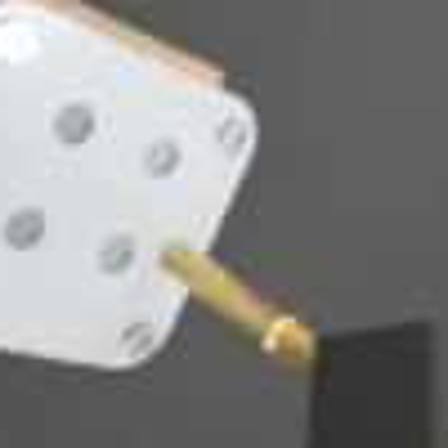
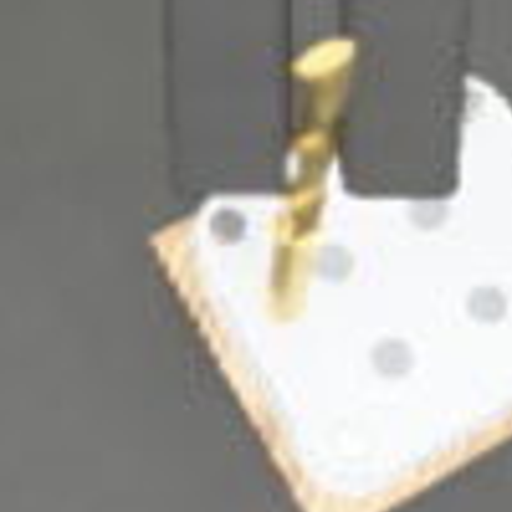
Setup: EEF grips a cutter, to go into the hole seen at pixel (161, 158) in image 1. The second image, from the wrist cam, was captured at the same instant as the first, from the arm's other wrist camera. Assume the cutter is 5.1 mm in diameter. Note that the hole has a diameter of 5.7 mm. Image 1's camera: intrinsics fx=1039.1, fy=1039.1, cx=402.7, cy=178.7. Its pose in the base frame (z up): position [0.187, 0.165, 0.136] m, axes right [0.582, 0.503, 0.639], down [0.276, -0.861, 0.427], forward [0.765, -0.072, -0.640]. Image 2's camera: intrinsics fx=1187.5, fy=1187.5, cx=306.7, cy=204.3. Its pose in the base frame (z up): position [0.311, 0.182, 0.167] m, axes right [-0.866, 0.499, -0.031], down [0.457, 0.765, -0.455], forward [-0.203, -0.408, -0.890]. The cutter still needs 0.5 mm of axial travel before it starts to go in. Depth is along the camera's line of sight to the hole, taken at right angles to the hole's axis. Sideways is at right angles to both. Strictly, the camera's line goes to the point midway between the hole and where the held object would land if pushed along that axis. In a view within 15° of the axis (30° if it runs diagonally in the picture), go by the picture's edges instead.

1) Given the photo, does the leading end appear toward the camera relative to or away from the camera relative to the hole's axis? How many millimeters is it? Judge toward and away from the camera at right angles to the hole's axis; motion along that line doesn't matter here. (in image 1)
Away, 11 mm
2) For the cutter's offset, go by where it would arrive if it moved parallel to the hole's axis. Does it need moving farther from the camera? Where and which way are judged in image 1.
No.
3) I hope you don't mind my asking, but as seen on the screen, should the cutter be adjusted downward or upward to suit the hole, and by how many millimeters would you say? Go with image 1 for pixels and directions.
Upward, 11 mm
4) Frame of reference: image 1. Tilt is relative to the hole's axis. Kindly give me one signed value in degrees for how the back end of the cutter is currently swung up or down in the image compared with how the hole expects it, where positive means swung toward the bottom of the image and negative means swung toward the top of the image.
+2°
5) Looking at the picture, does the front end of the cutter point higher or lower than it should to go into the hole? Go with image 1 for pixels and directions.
higher
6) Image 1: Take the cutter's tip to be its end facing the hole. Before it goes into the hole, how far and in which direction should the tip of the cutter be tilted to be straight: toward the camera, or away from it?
3° toward the camera
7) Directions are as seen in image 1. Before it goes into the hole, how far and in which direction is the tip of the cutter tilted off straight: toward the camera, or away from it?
3° away from the camera
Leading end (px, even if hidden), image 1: (173, 254)
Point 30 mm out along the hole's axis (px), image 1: (295, 232)
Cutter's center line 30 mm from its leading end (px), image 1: (290, 341)
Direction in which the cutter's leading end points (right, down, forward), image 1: [-0.65, -0.32, 0.69]
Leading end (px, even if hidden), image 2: (284, 308)
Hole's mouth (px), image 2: (391, 358)
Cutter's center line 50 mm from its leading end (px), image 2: (313, 135)
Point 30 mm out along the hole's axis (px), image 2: (418, 291)
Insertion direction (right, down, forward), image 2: [-0.03, 0.36, 0.93]
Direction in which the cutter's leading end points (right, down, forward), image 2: [-0.07, 0.40, 0.91]
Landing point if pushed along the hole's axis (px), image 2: (284, 309)
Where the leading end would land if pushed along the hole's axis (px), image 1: (171, 253)
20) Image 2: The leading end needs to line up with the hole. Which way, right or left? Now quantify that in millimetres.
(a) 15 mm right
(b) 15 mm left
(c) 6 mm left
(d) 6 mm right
a
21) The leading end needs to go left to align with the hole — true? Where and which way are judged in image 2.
No
